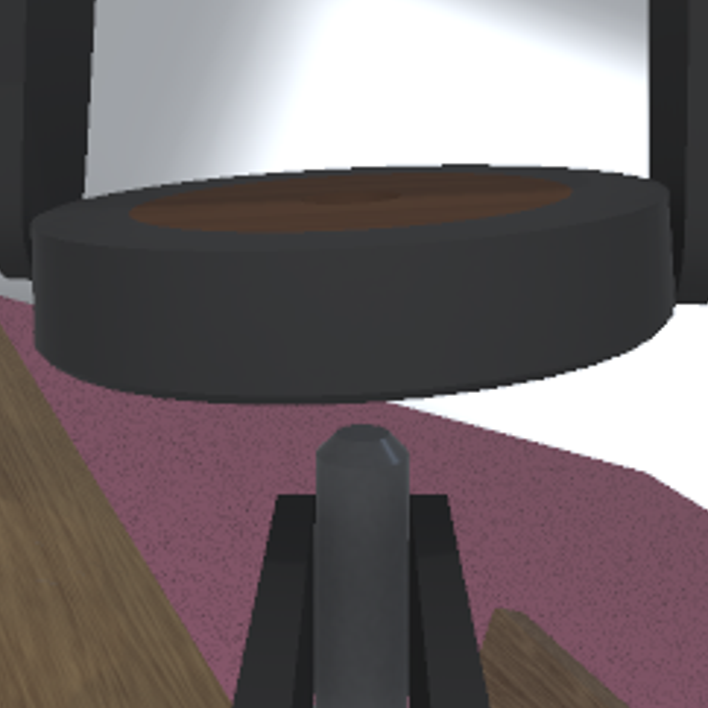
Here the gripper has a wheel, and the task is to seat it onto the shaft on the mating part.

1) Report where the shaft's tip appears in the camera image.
[362, 432]

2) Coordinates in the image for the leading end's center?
[356, 315]

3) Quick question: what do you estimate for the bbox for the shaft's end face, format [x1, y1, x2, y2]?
[335, 424, 389, 441]

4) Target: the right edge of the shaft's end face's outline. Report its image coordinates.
[389, 432]

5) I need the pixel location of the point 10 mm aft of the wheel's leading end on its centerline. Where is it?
[351, 197]

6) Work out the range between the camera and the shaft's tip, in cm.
10.9 cm

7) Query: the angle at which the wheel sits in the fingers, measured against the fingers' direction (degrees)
4.1 deg

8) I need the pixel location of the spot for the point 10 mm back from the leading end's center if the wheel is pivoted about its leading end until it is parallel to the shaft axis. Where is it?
[357, 197]

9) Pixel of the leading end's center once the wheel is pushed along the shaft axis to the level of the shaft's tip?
[356, 427]

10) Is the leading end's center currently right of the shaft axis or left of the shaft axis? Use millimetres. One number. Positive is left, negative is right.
1

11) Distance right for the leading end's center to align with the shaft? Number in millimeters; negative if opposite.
1

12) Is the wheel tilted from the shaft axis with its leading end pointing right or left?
right

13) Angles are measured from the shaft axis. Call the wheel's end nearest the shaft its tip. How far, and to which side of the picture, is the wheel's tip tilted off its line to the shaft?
2.9° to the right

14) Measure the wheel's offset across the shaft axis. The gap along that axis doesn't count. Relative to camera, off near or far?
Far

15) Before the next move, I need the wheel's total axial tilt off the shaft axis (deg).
2.9 deg
